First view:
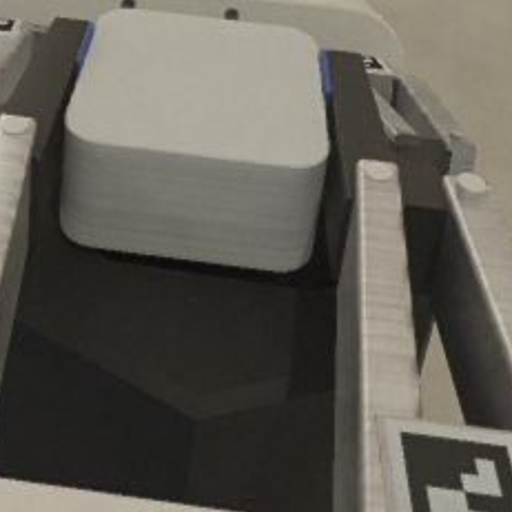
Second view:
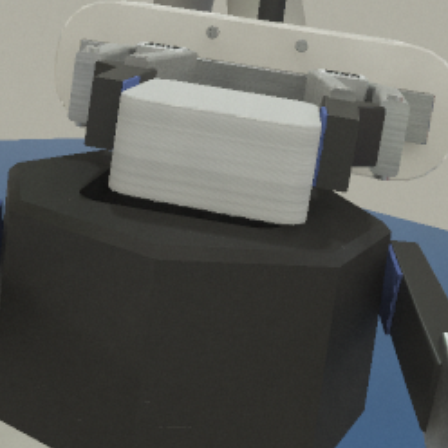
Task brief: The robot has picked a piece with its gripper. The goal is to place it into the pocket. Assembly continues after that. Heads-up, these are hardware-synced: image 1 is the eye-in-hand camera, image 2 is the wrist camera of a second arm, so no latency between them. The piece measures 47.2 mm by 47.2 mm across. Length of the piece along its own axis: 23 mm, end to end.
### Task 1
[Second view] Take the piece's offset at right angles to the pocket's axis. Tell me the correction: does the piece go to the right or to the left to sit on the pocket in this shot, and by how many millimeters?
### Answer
To the left, 5.8 millimeters

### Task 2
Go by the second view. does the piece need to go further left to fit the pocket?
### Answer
yes

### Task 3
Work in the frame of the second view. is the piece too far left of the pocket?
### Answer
no
